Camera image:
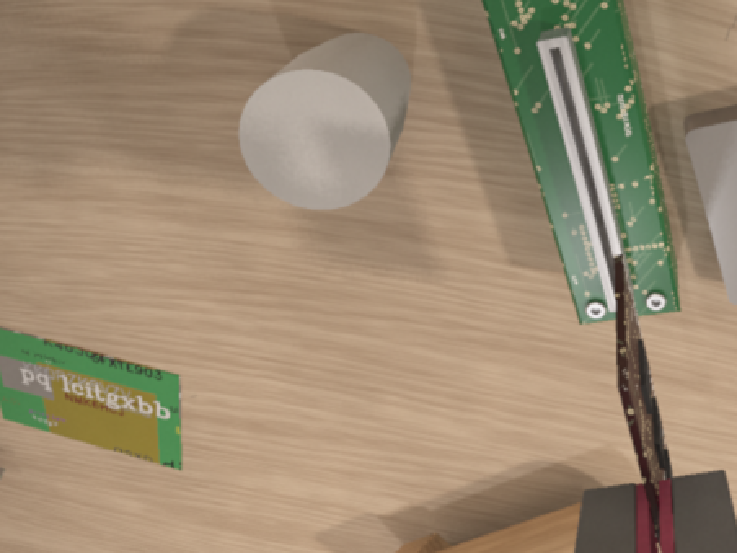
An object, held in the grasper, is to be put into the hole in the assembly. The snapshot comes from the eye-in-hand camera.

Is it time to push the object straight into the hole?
No. Shift the object 13.5 mm left and 26.2 mm towards the camera. Then slide it straight in.
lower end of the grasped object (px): (650, 389)
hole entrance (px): (590, 186)
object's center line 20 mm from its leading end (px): (655, 460)
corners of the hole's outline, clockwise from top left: (550, 52), (560, 50), (623, 300), (615, 302)
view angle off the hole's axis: 28.1°
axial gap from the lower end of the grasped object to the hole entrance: 36.7 mm
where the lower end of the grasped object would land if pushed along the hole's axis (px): (648, 284)
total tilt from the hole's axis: 2.4°
